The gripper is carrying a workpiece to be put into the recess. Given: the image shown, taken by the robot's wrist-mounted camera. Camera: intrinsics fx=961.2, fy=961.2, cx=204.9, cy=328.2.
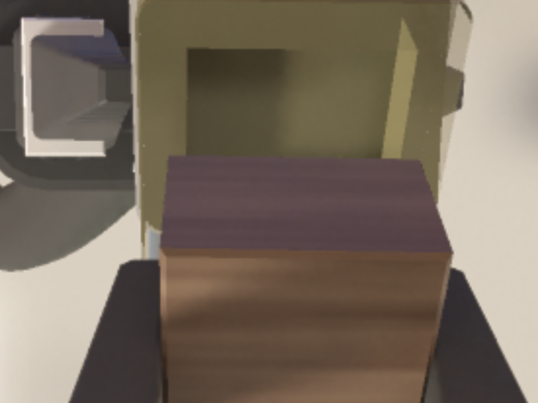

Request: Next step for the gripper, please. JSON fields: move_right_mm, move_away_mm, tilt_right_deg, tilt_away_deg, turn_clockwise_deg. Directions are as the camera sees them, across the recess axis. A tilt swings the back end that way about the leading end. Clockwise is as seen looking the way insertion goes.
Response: {"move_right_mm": 3.1, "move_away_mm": 0.3, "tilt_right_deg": 1, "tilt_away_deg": 2, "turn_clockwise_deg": 0}

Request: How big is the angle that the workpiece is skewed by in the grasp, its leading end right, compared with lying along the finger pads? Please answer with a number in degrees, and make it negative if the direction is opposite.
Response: 0.0

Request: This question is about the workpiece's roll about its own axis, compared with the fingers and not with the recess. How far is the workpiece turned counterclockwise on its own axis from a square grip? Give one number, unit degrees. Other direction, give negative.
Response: 0.3

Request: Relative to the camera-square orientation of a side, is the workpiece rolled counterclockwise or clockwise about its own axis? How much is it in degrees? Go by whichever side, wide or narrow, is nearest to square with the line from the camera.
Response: Clockwise, 8.4 deg
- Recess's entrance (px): (293, 153)
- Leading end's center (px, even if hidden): (285, 260)
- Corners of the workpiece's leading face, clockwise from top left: (174, 157), (412, 161), (383, 349), (175, 345)
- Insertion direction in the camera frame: [-0.01, -0.63, 0.78]
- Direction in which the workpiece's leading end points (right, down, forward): [0.01, -0.60, 0.80]
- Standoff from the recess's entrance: 26 mm
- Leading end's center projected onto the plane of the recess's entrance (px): (272, 154)
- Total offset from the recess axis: 3 mm
